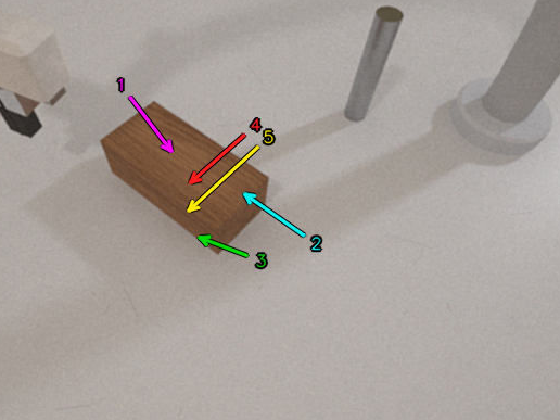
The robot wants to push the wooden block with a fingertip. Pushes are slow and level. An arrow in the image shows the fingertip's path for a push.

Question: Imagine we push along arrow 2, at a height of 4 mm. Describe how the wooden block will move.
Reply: It slides, and turns counterclockwise by about 15° (seen from above).
